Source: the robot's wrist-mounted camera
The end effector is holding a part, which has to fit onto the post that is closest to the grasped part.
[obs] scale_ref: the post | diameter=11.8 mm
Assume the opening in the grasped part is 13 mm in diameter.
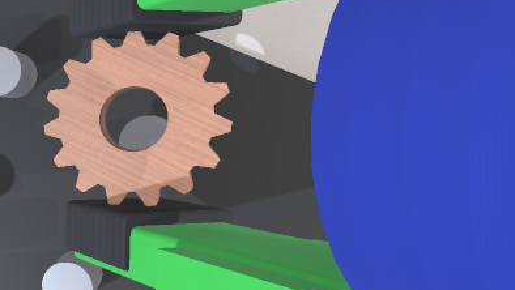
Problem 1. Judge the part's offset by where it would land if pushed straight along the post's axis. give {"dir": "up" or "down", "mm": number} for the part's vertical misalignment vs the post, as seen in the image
{"dir": "up", "mm": 5}
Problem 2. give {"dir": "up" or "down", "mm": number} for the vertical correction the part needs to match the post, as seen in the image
{"dir": "down", "mm": 5}
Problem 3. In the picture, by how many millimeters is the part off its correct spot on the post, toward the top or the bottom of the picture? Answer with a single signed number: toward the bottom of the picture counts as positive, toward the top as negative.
-5 mm
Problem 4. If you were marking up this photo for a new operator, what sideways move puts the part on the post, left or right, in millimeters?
Right, 2 mm
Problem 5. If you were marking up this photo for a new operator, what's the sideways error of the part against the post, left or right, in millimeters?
Left, 2 mm
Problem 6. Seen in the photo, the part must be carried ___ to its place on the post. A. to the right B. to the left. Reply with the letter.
A
